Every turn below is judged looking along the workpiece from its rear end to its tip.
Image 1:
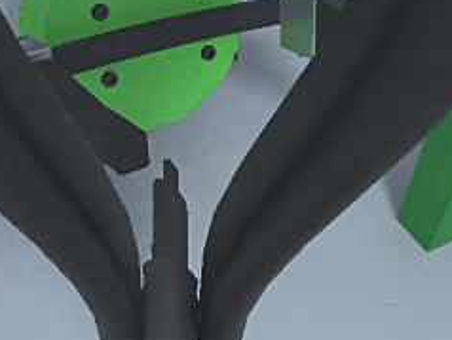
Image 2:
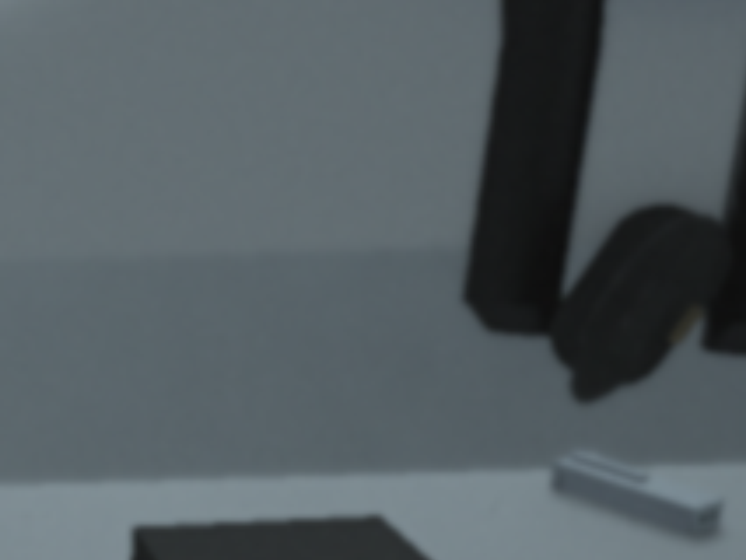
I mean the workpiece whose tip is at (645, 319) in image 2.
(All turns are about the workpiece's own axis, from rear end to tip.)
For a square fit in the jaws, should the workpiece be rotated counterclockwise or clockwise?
clockwise
